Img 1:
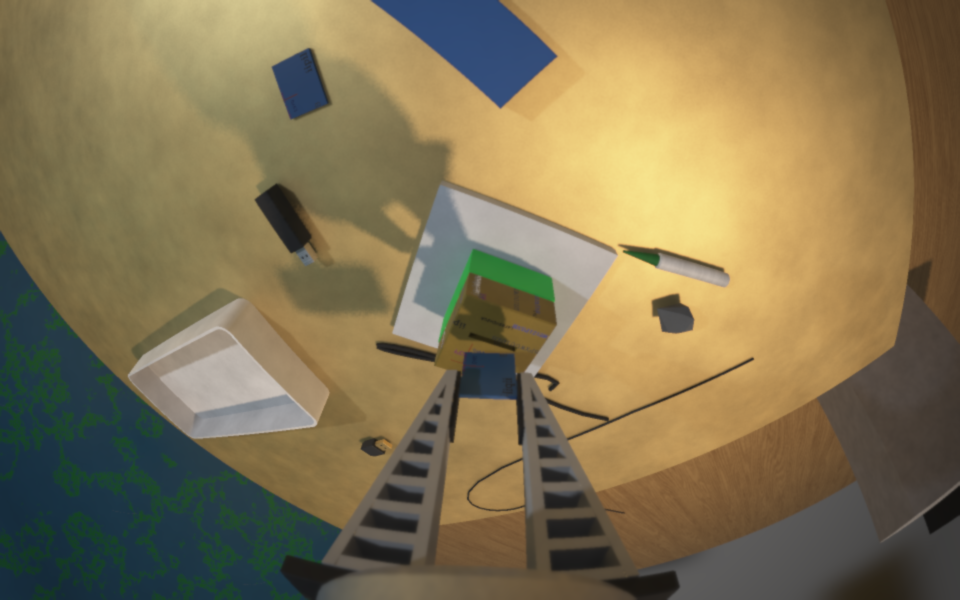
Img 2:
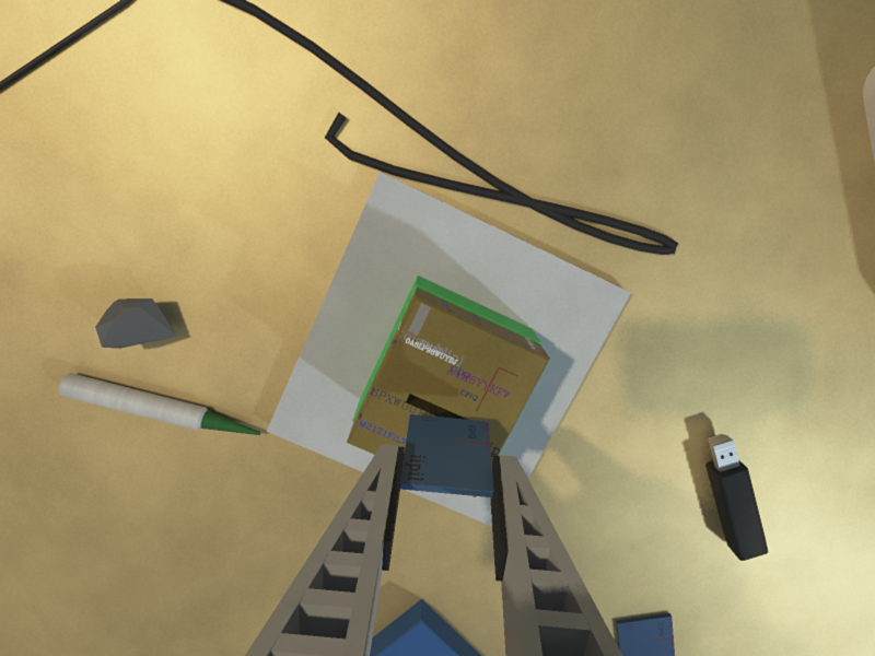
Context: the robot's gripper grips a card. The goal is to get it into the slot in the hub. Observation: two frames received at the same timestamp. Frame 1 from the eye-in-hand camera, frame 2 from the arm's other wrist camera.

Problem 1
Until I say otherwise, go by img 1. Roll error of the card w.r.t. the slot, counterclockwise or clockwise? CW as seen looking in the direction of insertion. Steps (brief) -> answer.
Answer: Across its leading end, its midline runs from x=464, y=353 to x=514, y=355
Matched to the slot, that would run from x=466, y=346 to x=512, y=362
So it's rolled about 20° counterclockwise
So: Counterclockwise
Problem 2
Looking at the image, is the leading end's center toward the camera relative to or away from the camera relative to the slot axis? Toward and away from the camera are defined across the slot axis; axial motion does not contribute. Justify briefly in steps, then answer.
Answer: Img 1: leading end at x=489, y=354, slot at x=493, y=342
Img 2: leading end at x=449, y=420, slot at x=443, y=413
Let g be the gap along the axis, d the offset away from img 1's camera, and s the offset to the right in img 1
s ≈ -1.3 mm
In img 1 it looks 6.0 mm out along the axis: 0.69 g + 0.72 d = 6.0
In img 2 it looks 2.0 mm out along the axis: 0.37 g - 0.92 d - 0.15 s = 2.0
Solving: g = 7.6 mm, d = 1.1 mm
So: Away
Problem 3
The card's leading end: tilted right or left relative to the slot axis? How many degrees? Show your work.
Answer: Leading end at x=489, y=354
30 mm back along its center line: x=488, y=394
If it were straight, that would be at x=485, y=404
The difference has a component of 1.6 px right
At about 2.37 px/mm, that's 1.6 / 2.37 = 0.7 mm
Its tail end leans asin(0.7 / 30) = 1° that way, so its leading end points left
So: Left, 1°
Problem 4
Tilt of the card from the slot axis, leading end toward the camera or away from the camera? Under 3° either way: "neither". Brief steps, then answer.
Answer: Leading end at x=489, y=354
30 mm back along its center line: x=488, y=394
If it were straight, that would be at x=485, y=404
The difference has a component of 8.7 px toward the camera
At about 1.42 px/mm, that's 8.7 / 1.42 = 6.1 mm
Its tail end leans asin(6.1 / 30) = 12° that way, so its leading end points away from the camera
So: Away
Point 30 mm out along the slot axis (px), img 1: x=489, y=389
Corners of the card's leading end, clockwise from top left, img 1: x=464, y=351, x=514, y=353, x=514, y=357, x=464, y=355
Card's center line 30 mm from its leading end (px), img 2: x=446, y=485
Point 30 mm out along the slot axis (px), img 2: x=445, y=455
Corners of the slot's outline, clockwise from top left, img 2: x=409, y=393, x=481, y=425, x=477, y=434, x=405, y=402
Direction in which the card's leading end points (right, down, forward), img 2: [0.04, -0.42, 0.91]
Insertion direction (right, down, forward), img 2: [-0.01, -0.23, 0.97]
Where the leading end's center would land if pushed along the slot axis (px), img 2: x=448, y=411
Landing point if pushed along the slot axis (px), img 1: x=490, y=343
